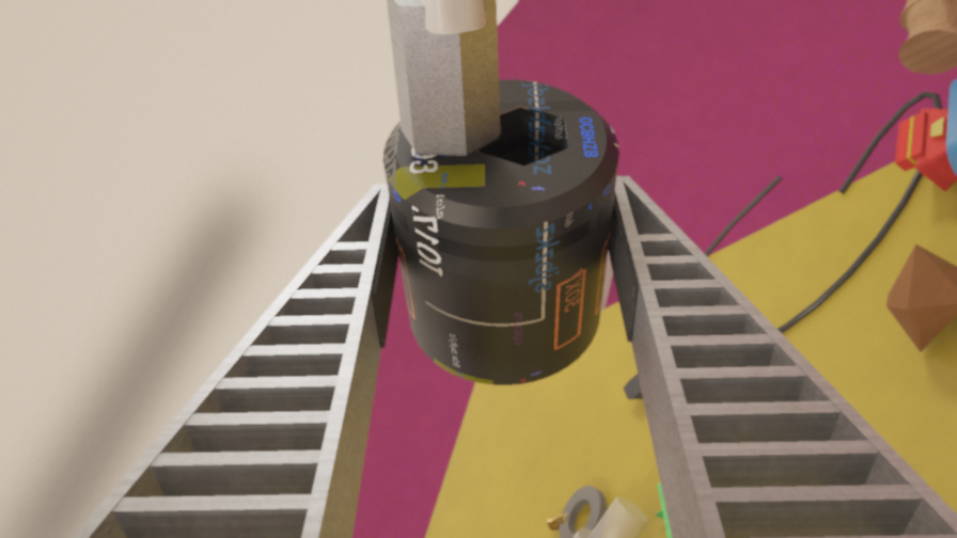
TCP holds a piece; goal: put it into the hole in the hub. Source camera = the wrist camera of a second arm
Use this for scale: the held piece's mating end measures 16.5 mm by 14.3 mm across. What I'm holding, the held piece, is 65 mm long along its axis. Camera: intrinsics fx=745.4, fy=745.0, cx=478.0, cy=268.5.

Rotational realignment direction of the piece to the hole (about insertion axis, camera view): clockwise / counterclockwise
clockwise
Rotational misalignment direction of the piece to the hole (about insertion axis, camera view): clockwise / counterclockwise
counterclockwise
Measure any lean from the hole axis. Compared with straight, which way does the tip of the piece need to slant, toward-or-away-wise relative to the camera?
Away from the camera
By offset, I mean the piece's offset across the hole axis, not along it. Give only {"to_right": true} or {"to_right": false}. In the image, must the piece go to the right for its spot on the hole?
{"to_right": true}
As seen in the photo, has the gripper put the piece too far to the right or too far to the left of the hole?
It has put it too far to the left.
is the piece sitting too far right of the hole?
no
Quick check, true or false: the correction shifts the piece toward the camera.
False
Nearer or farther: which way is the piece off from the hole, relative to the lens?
Nearer
